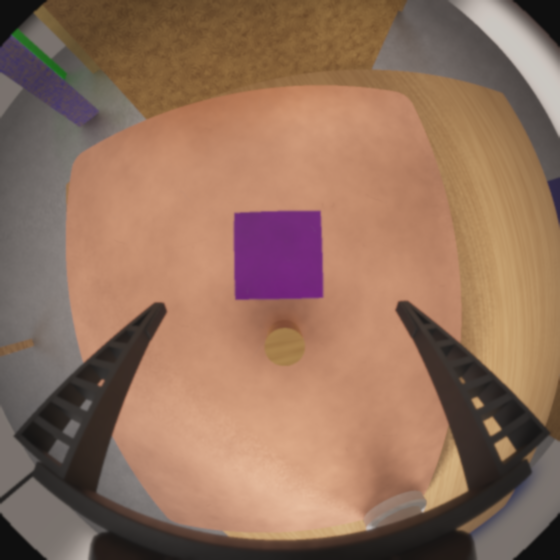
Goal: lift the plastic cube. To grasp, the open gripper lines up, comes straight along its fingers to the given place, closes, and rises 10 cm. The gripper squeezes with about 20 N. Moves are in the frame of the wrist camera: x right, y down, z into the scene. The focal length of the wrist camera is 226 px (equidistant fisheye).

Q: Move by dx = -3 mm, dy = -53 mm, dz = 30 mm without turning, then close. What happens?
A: It's held firmly, and lifts cleanly.

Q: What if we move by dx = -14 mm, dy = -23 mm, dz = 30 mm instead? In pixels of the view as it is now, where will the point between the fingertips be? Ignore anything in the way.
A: [254, 259]

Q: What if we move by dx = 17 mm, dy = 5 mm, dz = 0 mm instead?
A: [320, 319]

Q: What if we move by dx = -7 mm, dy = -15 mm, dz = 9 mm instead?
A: [265, 274]

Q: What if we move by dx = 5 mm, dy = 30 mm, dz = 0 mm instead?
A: [292, 373]
